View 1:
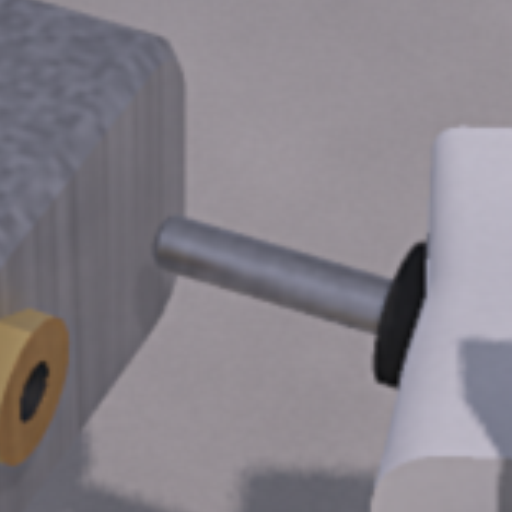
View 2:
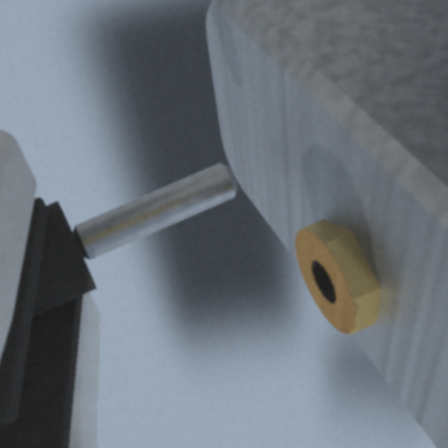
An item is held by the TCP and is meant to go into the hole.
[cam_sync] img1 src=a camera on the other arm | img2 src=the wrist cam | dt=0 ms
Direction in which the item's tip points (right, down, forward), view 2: [0.91, -0.40, 0.08]
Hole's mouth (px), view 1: [33, 391]
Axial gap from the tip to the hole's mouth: 1.1 mm
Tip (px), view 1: [161, 239]
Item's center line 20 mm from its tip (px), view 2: [60, 252]
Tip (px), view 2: [231, 178]
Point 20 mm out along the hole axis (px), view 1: [311, 485]
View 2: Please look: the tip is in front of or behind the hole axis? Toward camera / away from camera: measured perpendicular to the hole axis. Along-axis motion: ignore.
Behind
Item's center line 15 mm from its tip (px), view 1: [361, 300]
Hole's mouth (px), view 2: [323, 281]
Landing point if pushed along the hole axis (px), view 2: [240, 174]
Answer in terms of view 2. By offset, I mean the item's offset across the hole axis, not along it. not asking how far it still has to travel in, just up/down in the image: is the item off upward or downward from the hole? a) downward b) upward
b
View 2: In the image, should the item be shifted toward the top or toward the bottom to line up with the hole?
Toward the bottom
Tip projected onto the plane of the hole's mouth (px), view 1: [147, 235]
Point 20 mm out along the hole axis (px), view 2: [120, 372]
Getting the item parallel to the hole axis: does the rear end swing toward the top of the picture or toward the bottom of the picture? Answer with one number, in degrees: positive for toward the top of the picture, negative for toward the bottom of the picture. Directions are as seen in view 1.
-0.7
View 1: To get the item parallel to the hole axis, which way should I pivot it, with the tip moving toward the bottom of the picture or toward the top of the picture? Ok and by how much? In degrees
Up, 0.7°
